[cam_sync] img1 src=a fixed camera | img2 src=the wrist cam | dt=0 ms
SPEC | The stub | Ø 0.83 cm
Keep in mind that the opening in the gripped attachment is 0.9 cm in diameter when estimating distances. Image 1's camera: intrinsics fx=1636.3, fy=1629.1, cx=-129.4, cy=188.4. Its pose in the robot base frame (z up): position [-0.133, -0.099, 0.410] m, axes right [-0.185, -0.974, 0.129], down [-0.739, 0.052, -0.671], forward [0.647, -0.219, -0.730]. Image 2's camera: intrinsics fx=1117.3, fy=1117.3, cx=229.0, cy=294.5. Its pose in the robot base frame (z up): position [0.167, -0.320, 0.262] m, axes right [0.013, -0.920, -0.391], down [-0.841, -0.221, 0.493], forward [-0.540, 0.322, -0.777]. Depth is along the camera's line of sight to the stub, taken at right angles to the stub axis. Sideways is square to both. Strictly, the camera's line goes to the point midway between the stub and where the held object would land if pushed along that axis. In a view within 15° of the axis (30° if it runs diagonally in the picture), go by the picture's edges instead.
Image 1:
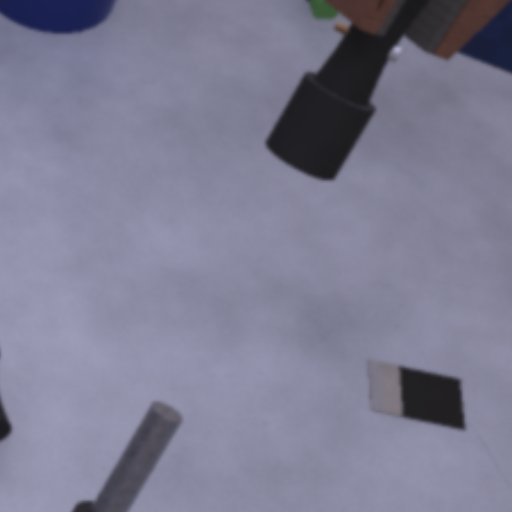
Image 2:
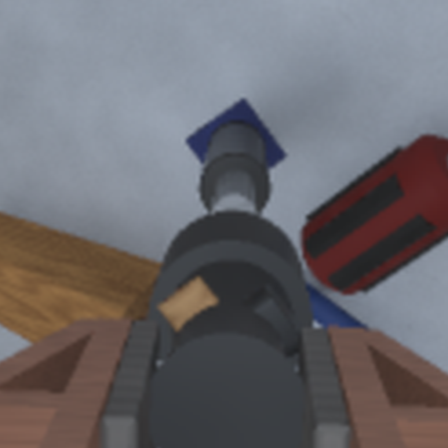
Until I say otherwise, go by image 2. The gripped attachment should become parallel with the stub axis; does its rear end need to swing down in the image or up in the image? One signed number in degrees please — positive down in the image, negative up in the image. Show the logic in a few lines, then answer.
Leading end at (231, 280)
30 mm back along its center line: (228, 353)
If it were straight, that would be at (229, 353)
The difference has a component of 0.4 px down in the image
At about 9.91 px/mm, that's 0.4 / 9.91 = 0.0 mm
Its rear end leans asin(0.0 / 30) = 0° that way
Final answer: 0
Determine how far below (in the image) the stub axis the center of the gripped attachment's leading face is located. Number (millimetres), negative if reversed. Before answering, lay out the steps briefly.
Leading end at (231, 280), stub at (233, 217)
Gap along the axis ≈ 68.9 mm
Pushed straight on, it lands at (235, 191)
Its miss has a component of 25.8 px up in the image
Scale that way ≈ 5.41 px/mm
Offset = 25.8 / 5.41 = 4.8 mm
Final answer: -4.8
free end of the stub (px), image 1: (167, 412)
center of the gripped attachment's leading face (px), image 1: (299, 161)
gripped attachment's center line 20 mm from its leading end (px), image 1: (343, 85)
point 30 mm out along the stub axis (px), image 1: (227, 310)
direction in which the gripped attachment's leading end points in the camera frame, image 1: [-0.40, 0.84, 0.36]
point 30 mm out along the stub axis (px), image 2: (232, 251)
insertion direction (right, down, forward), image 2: [0.01, -0.25, 0.97]
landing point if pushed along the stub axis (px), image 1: (158, 400)
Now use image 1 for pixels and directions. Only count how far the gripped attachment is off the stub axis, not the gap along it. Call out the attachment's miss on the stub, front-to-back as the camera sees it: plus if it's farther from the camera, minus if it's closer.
+3.5 mm
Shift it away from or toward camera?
Toward
